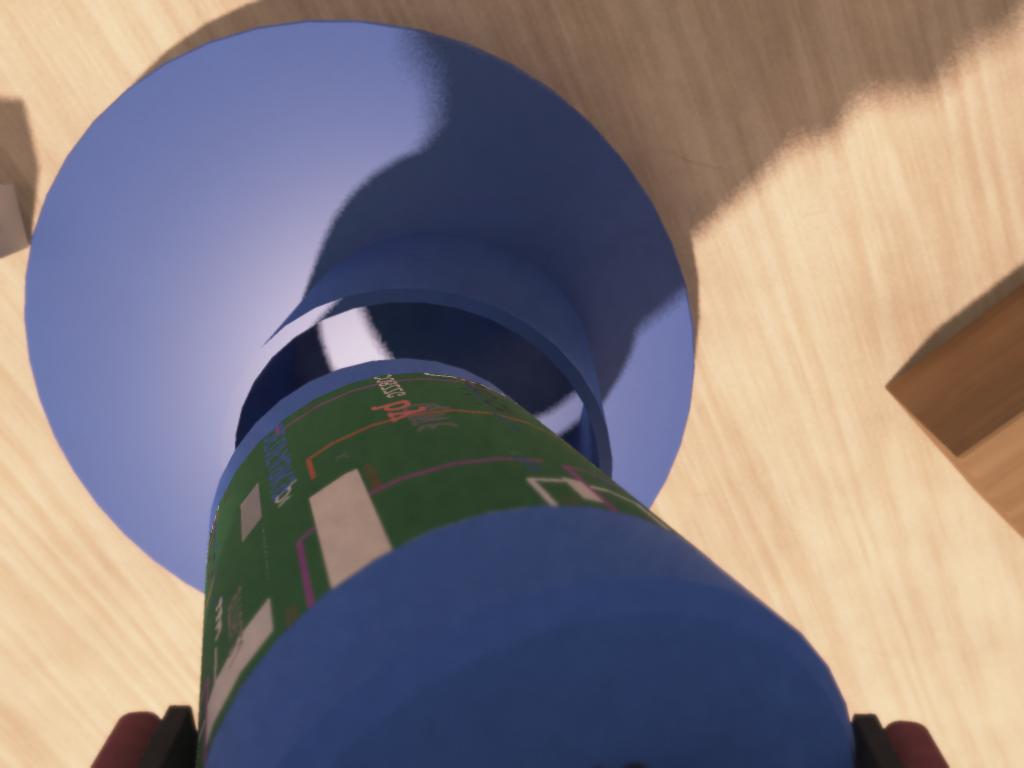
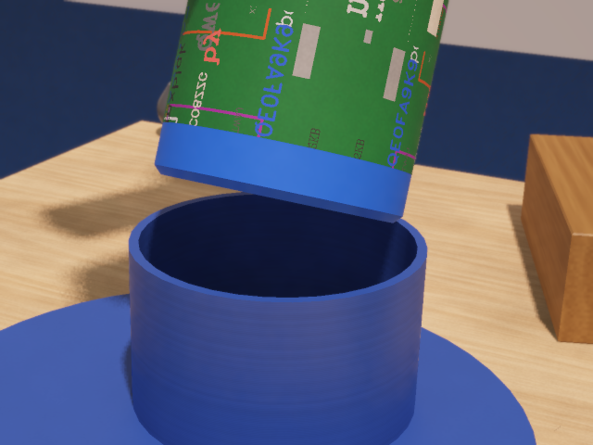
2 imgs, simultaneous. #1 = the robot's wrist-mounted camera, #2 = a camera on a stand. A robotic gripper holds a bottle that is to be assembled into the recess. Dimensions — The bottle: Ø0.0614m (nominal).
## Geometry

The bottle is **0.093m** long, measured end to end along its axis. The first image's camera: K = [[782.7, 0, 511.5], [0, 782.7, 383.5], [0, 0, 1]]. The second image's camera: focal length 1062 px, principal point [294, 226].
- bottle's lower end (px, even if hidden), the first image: [392, 523]
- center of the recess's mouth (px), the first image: [417, 476]
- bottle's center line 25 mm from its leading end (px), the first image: [425, 592]
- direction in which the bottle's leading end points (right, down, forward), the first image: [-0.33, -0.25, 0.91]
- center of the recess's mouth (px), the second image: [278, 239]
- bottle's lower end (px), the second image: [277, 198]
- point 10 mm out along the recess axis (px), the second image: [279, 201]
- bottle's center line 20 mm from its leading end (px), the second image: [293, 118]
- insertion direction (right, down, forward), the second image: [-0.03, 0.93, 0.36]
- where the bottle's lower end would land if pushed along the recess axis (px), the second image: [275, 245]
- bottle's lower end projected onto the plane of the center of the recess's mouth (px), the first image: [402, 488]

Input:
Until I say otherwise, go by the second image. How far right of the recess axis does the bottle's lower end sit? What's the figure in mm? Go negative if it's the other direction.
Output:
-0.6

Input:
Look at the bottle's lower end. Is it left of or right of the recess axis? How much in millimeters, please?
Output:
0.6 mm left

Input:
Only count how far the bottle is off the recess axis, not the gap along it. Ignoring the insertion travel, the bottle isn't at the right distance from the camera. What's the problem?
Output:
It's too close to the camera.

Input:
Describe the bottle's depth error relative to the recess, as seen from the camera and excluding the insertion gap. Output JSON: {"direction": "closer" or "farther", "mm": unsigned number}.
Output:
{"direction": "closer", "mm": 3.9}

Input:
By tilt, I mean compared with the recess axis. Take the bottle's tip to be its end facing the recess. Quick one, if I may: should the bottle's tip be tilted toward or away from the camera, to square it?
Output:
Away

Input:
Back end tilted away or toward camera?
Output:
away

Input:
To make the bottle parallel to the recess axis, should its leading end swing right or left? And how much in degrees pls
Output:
10 degrees right

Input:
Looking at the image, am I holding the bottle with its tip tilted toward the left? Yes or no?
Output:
Yes
